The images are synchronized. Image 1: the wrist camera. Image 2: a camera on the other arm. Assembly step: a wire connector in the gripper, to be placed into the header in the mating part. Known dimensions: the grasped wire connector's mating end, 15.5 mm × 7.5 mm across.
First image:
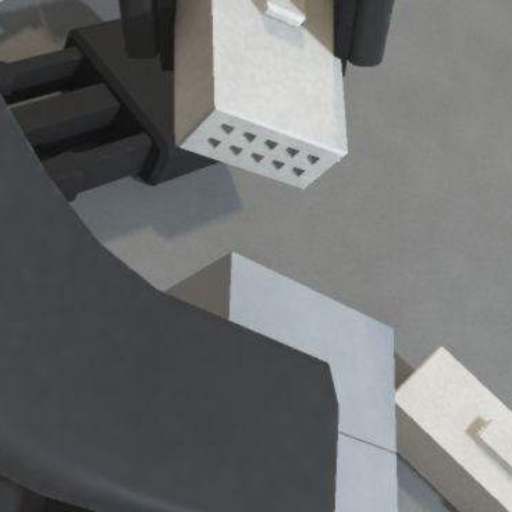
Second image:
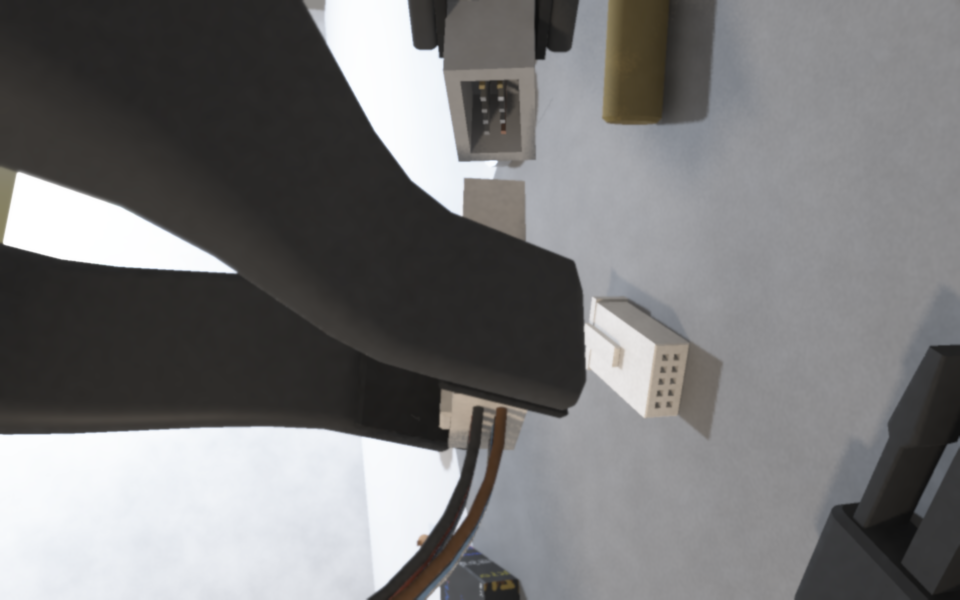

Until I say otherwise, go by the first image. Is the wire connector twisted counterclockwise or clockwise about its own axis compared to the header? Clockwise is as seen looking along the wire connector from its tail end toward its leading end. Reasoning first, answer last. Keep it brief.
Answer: Across its leading end, its midline runs from (194, 127) to (325, 173)
Matched to the header, that would run from (200, 121) to (318, 178)
So it's rolled about 8° clockwise
So: Clockwise
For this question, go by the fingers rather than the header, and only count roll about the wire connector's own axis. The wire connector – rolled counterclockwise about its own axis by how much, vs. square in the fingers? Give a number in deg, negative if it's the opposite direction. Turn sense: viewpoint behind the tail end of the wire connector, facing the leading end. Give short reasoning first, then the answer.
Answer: Across its leading end, its midline runs from (194, 127) to (325, 173)
Square in the fingers, that would run from (183, 153) to (340, 150)
So it's rolled about 32° counterclockwise
So: 32
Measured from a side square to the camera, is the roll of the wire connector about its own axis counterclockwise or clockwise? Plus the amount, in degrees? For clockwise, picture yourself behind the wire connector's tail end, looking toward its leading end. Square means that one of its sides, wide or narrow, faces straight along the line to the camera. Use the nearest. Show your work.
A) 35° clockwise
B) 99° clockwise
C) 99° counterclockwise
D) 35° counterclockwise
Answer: Across its leading end, its midline runs from (194, 127) to (325, 173)
Square to the camera, that would run from (184, 155) to (341, 147)
So it's rolled about 35° counterclockwise
So: D
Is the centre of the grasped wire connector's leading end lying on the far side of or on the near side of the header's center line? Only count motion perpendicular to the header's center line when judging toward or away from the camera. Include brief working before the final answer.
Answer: The first image: leading end at (262, 151), header at (272, 315)
The second image: leading end at (489, 215), header at (492, 118)
Let g be the gap along the axis, d the offset away from the first image's camera, and s the offset to the right in the first image
s ≈ -1.4 mm
In the first image it looks 16.0 mm out along the axis: 0.88 g - 0.47 d = 16.0
In the second image it looks -0.2 mm across the axis (right is positive): 0.8 d - 0.6 s = -0.2
Solving: g = 17.5 mm, d = -1.3 mm
So: Near side
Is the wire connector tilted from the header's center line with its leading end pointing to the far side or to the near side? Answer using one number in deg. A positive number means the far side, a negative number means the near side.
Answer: 2
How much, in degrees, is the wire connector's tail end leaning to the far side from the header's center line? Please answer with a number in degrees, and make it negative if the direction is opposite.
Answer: -2
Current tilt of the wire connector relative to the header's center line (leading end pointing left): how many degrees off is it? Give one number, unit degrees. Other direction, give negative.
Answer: -4
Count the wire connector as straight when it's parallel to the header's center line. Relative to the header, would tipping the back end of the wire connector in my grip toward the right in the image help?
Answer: Yes
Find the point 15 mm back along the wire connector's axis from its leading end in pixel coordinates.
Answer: (257, 28)
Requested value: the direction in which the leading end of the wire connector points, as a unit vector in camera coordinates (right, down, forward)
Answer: [0.02, 0.94, -0.34]
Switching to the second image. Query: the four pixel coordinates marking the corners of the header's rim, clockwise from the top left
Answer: (460, 81), (518, 79), (521, 152), (470, 153)
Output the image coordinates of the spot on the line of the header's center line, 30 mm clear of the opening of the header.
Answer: (488, 308)
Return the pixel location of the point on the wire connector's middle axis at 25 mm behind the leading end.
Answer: (486, 392)
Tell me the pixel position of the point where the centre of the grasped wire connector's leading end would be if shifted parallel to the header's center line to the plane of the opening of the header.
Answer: (491, 110)
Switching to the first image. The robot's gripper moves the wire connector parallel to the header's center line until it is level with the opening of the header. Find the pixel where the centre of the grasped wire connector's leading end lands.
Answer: (257, 308)
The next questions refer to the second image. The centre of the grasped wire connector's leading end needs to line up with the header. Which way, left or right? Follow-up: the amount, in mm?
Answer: Right, 0.2 mm
